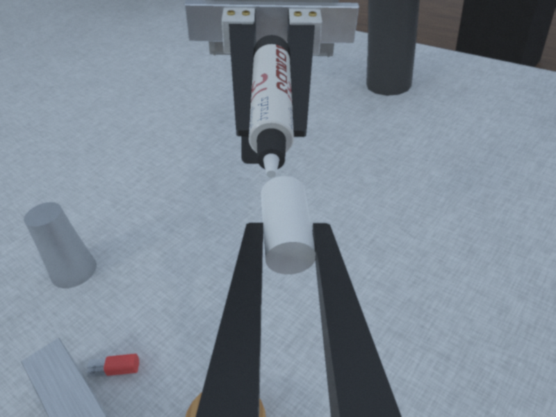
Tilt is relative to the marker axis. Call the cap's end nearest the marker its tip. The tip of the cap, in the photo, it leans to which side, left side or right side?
left
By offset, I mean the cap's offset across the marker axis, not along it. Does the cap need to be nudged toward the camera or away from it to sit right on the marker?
Toward it
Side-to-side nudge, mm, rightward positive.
-4.2 mm
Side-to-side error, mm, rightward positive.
4.2 mm
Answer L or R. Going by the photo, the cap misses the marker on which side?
R
